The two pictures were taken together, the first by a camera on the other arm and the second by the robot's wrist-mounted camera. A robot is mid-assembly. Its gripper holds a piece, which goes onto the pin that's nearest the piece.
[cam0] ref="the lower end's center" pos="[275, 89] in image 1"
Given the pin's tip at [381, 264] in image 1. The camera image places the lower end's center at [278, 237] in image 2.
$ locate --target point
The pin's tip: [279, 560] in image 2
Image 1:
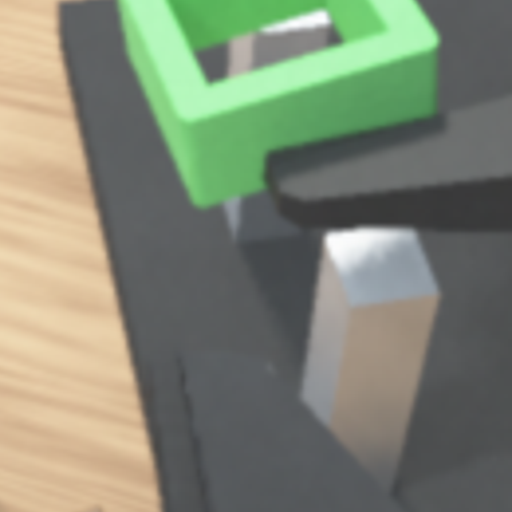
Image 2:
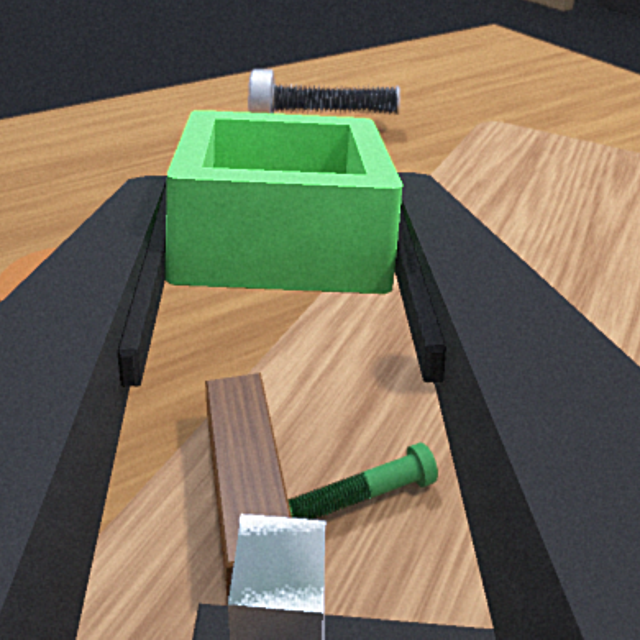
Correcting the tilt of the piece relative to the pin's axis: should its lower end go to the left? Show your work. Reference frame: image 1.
Lower end at [275, 89]
10 mm back along its center line: [268, 25]
If it were straight, that would be at [282, 26]
The difference has a component of 13.2 px to the left
At about 9.15 px/mm, that's 13.2 / 9.15 = 1.4 mm
Its rear end leans asin(1.4 / 10) = 8° that way, so its lower end points to the right
=> yes
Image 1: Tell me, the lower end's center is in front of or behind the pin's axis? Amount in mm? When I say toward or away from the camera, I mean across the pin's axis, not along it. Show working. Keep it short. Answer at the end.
Image 1: lower end at [275, 89], pin at [381, 264]
Image 2: lower end at [278, 237], pin at [279, 560]
Let g be the gap along the axis, d the offset away from image 1's camera, and s the offset to the right in image 1
s ≈ -15.8 mm
In image 1 it looks 17.0 mm out along the axis: 0.62 g + 0.78 d + 0.05 s = 17.0
In image 2 it looks 36.5 mm out along the axis: 0.58 g - 0.39 d - 0.72 s = 36.5
Solving: g = 38.2 mm, d = -7.6 mm
=> in front, 7.6 mm
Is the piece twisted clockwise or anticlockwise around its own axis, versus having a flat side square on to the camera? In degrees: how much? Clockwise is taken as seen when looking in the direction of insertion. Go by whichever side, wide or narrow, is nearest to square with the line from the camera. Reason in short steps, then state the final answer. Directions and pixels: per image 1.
Across its lower end, its midline runs from [159, 124] to [390, 54]
Square to the camera, that would run from [154, 102] to [399, 76]
So it's rolled about 16° anticlockwise
=> anticlockwise, 16°
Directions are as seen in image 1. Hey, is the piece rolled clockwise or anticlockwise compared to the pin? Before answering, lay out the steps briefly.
Across its lower end, its midline runs from [159, 124] to [390, 54]
Matched to the pin, that would run from [156, 117] to [394, 62]
So it's rolled about 5° anticlockwise
=> anticlockwise
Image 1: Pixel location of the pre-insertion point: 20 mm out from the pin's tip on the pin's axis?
[400, 166]
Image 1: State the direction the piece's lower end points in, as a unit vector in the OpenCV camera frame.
[0.18, 0.71, 0.68]
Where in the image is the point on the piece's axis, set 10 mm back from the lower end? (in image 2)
[282, 170]
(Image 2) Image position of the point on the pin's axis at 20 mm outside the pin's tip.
[277, 446]
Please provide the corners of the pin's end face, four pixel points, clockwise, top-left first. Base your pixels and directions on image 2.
[241, 514], [325, 521], [322, 612], [228, 604]
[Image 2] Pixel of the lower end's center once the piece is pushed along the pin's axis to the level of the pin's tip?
[281, 447]
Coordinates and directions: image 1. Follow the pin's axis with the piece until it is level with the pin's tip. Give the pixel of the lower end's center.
[255, 290]
